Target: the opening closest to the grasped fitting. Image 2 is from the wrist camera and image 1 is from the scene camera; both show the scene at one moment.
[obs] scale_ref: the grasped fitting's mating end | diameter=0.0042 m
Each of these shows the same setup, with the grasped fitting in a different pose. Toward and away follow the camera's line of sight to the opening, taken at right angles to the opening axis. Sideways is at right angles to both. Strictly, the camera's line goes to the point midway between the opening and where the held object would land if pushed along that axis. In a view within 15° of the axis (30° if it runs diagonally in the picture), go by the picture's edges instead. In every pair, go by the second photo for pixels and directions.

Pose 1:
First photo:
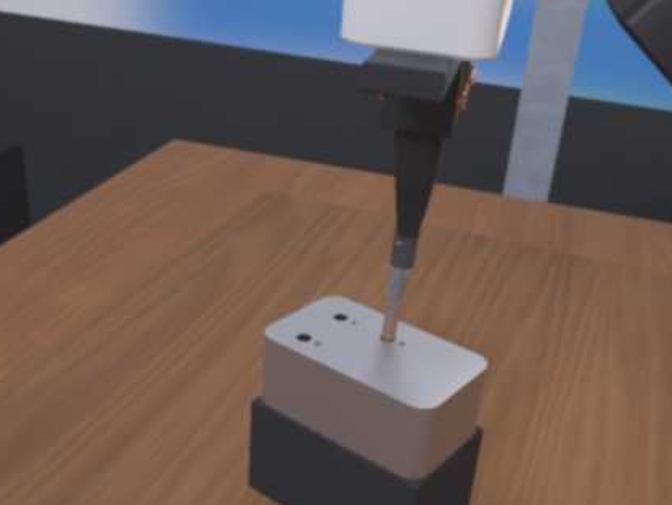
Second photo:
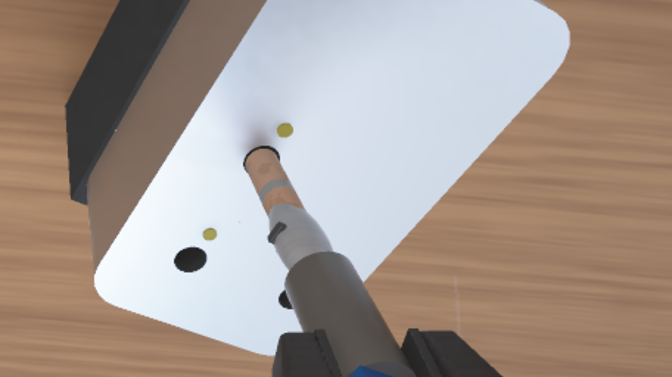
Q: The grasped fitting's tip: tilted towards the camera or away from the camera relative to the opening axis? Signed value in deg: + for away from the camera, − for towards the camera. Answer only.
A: +2
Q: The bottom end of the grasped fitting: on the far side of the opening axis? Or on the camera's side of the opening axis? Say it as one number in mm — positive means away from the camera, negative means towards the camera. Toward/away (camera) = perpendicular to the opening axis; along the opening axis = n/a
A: -0.1
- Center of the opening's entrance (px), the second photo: [261, 161]
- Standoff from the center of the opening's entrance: 0.3 mm

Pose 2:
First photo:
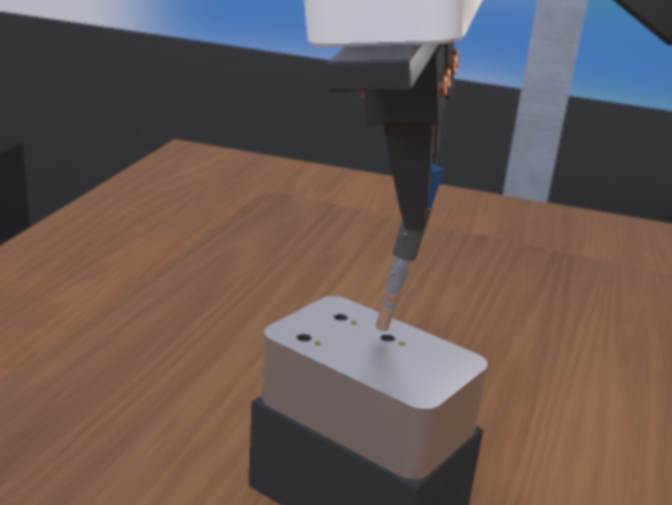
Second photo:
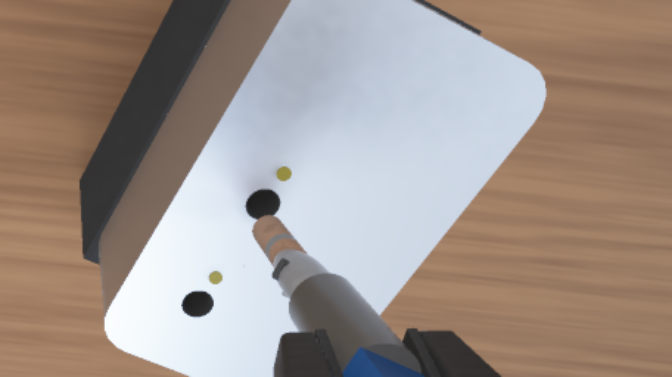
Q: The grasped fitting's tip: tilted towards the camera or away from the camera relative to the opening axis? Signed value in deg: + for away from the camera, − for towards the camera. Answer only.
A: +8
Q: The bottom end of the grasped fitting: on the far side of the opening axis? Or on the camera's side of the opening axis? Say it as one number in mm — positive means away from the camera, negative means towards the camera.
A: +2.0
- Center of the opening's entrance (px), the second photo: [263, 204]
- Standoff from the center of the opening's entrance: 3.3 mm

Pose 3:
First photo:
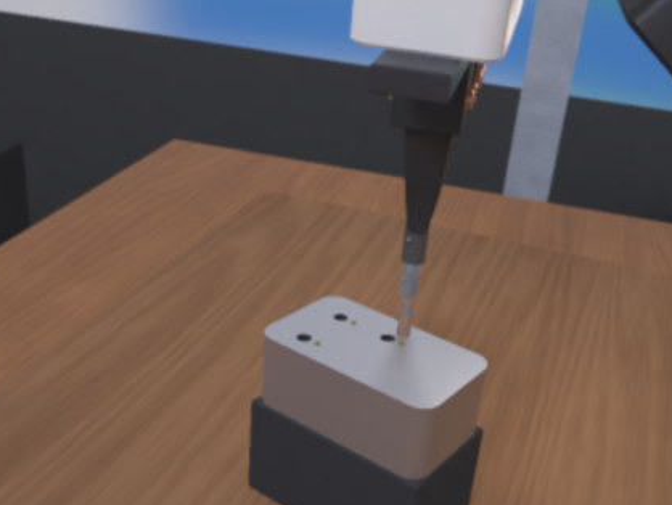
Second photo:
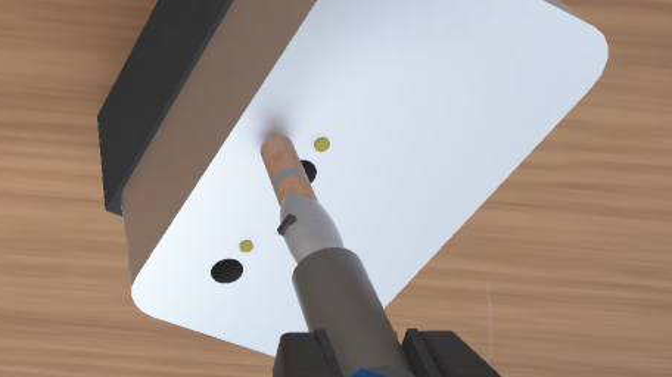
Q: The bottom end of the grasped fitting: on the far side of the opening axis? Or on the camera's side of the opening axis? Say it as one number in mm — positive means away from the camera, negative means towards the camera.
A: -5.5
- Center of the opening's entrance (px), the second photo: [298, 175]
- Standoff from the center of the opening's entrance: 0.2 mm

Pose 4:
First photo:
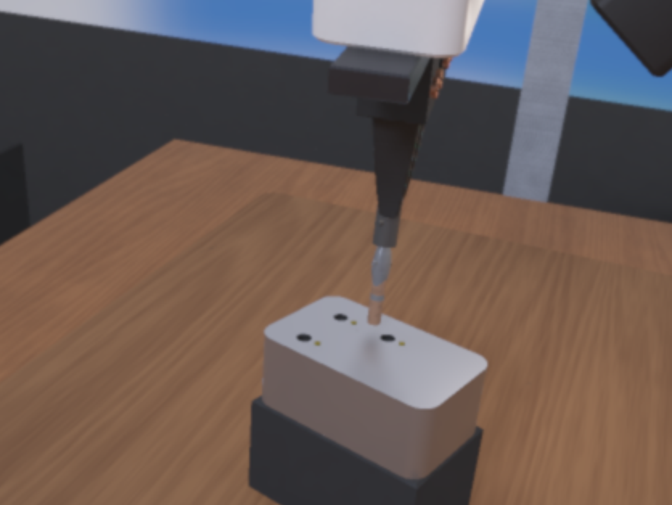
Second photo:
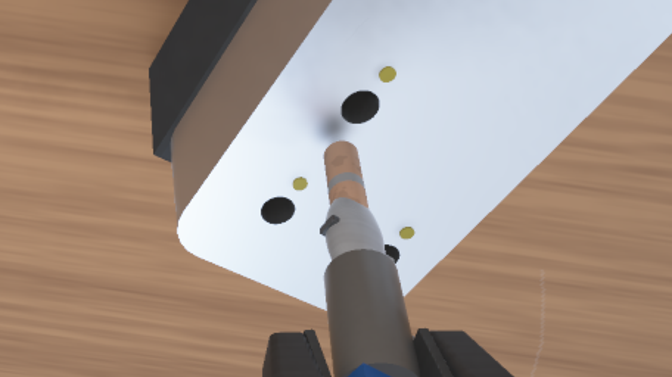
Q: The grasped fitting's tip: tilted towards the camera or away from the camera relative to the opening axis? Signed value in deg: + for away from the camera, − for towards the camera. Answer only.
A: +4
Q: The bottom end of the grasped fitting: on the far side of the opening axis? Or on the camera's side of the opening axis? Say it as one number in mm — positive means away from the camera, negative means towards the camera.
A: +3.3
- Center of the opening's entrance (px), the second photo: [360, 107]
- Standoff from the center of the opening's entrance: 3.2 mm

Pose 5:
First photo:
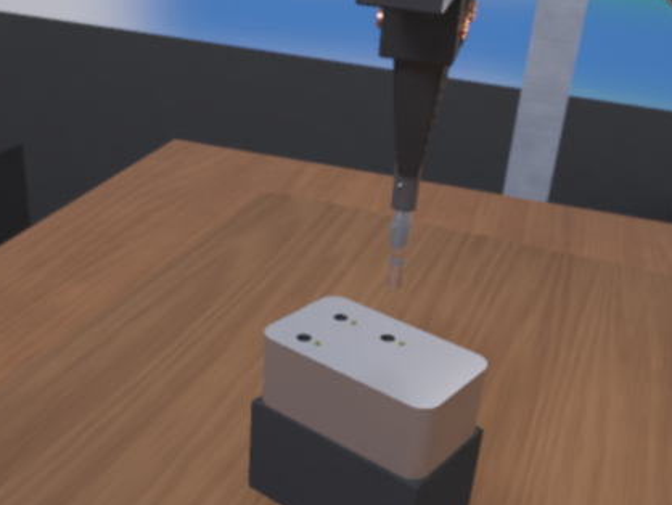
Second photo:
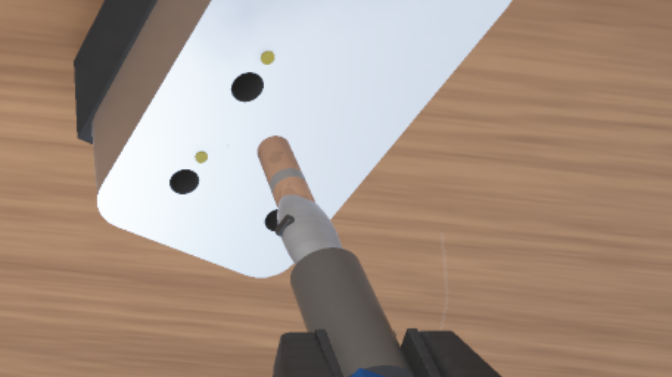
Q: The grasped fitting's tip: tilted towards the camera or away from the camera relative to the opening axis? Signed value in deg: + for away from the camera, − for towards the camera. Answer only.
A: 0
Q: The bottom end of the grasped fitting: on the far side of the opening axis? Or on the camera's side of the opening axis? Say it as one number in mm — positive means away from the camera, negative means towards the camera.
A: 0.0
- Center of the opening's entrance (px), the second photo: [247, 87]
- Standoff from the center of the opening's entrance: 17.5 mm
